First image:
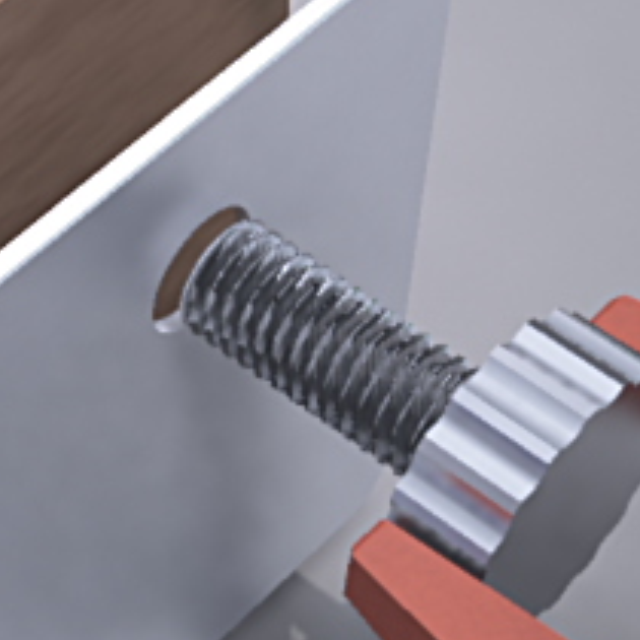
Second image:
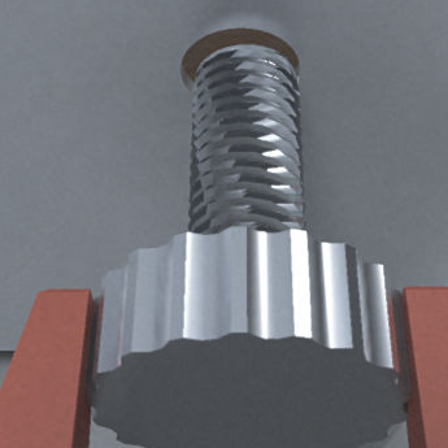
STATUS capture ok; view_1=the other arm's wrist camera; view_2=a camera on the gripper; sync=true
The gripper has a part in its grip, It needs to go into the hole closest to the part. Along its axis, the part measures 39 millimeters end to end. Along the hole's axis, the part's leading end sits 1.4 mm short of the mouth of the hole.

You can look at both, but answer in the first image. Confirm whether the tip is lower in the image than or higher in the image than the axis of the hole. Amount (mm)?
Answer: 1 mm higher
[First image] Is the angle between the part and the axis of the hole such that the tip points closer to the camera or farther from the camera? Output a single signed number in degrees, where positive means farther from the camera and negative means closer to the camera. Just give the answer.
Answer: 0
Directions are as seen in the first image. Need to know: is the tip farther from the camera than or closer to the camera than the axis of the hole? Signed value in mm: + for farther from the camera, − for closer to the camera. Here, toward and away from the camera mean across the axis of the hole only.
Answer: 0
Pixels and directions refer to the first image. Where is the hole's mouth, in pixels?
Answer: [202, 269]
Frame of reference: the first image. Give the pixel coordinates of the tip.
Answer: [219, 271]
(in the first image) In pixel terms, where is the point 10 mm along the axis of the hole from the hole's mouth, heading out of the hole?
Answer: [286, 327]
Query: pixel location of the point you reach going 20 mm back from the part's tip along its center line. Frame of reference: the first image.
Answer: [391, 390]
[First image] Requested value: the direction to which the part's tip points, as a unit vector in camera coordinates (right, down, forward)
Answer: [-0.71, -0.52, 0.48]
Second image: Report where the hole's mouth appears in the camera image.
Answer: [240, 70]
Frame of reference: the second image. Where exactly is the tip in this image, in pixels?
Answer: [246, 78]
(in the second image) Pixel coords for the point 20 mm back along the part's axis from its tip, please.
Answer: [246, 226]
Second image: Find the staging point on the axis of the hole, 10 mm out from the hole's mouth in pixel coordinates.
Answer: [240, 139]
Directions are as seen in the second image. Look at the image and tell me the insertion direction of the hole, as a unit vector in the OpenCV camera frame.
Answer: [0.01, -0.79, 0.61]
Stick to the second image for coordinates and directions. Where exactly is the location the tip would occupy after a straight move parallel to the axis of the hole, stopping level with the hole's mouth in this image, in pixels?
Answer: [246, 69]
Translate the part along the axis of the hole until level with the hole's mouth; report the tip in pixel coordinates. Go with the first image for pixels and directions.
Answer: [207, 263]
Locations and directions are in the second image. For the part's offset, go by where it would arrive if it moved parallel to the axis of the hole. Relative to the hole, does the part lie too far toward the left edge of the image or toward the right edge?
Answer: It lies too far toward the right edge.
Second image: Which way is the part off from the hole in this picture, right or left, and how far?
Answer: Right, 1 mm
